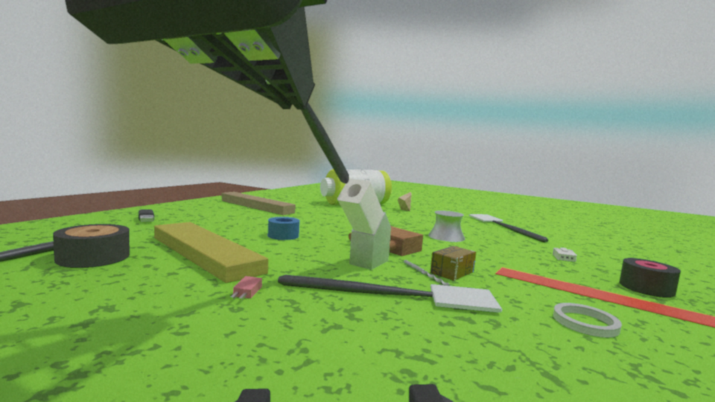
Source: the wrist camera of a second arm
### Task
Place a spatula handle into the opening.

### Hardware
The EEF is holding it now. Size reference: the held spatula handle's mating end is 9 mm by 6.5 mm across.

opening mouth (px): [354, 190]
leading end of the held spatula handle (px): [346, 181]
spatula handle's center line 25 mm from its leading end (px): [334, 159]
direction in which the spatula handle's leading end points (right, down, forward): [0.31, 0.56, 0.77]
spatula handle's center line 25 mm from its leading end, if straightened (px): [335, 156]
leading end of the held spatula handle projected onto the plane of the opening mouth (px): [348, 184]
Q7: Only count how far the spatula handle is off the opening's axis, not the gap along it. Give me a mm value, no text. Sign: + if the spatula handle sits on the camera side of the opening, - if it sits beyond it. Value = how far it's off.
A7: -8.0
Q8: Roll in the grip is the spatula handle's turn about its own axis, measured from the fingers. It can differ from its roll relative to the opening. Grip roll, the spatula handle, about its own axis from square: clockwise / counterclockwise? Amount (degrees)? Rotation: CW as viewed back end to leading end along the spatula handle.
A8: Can't tell exactly from this view: somewhere between 12 degrees clockwise and 16 degrees counterclockwise. I'd look again from closer, or from another side.
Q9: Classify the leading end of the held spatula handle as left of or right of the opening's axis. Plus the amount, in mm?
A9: 2.0 mm left
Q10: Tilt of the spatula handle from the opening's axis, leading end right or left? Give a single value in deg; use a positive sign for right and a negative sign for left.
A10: 3
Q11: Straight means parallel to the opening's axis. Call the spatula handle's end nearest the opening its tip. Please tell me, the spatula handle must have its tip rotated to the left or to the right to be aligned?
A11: To the left.
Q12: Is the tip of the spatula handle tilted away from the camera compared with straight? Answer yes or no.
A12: yes
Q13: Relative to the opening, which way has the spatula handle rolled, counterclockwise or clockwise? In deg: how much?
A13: Hard to tell from this view: somewhere between 10 degrees clockwise and 18 degrees counterclockwise. I'd look again from closer, or from another side.
